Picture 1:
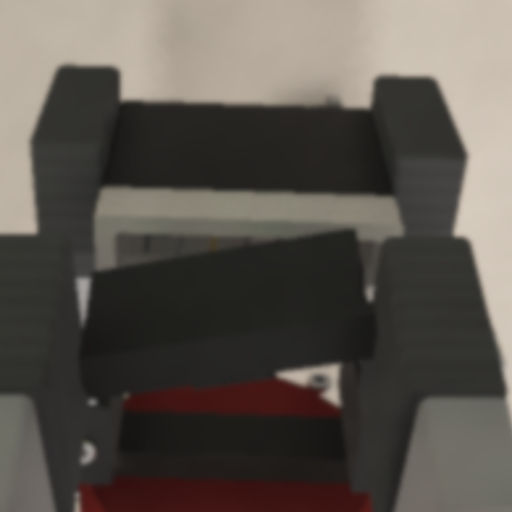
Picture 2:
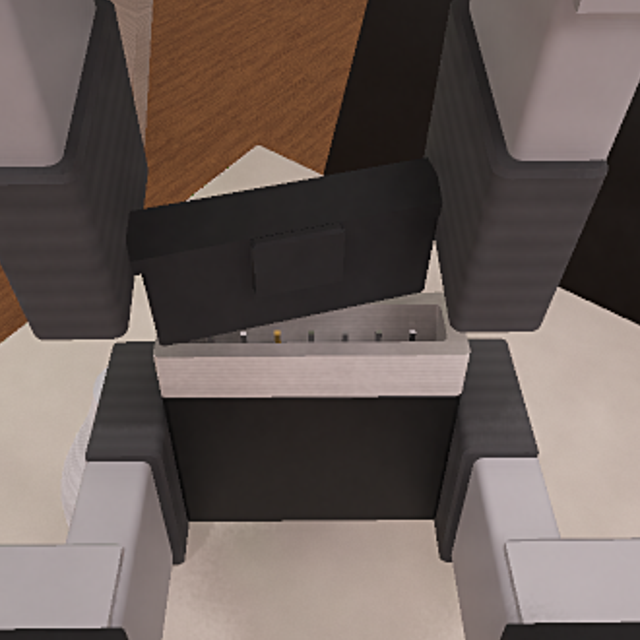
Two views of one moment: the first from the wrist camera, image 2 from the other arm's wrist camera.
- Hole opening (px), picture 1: [246, 260]
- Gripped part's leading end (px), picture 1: [225, 268]
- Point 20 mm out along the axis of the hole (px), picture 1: [248, 361]
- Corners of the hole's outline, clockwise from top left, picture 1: [114, 232], [382, 241], [375, 288], [115, 280]
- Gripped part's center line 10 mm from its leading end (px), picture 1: [225, 328]
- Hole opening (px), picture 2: [311, 323]
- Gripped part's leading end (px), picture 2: [289, 299]
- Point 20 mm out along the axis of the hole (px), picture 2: [311, 176]
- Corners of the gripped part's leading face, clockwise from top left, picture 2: [151, 305], [406, 254], [425, 293], [160, 348]
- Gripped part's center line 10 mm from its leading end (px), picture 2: [288, 239]
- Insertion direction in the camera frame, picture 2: [0.00, 0.70, 0.72]
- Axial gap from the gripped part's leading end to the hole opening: 3.1 mm
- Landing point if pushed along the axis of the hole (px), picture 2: [290, 319]
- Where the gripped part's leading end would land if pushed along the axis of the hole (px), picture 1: [226, 254]
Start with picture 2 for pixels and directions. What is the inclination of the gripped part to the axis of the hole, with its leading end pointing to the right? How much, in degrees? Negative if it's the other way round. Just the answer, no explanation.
0
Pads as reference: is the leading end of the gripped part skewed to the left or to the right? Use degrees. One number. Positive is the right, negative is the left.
0
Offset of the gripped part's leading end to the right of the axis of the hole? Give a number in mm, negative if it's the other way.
-2.6
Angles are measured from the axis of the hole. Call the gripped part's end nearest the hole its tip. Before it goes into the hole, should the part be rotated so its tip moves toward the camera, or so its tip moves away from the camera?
It should be rotated so its tip moves toward the camera.
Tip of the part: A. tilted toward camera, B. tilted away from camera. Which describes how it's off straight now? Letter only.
B
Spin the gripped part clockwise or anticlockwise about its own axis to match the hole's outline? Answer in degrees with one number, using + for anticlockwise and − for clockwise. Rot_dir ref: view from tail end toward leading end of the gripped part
-15
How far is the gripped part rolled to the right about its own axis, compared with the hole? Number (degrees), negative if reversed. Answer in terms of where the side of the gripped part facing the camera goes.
15
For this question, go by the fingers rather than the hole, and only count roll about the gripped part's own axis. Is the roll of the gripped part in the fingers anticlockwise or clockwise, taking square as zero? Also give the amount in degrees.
Anticlockwise, 14°
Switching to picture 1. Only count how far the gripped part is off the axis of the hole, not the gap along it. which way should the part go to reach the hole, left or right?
right
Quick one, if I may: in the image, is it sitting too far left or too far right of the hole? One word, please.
left
